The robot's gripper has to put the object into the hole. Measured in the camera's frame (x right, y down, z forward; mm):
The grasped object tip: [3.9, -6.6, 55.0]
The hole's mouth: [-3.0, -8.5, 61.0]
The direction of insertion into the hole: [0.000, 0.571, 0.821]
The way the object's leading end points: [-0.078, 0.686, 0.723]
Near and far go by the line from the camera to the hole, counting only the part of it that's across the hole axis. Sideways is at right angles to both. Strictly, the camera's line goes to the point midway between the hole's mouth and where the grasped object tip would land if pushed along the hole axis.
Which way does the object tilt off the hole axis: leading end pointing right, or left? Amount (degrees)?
4° left

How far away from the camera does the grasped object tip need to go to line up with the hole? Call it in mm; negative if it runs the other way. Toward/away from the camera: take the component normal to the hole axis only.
5

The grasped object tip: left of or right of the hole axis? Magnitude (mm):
7 mm right

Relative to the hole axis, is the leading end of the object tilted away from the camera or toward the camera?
toward
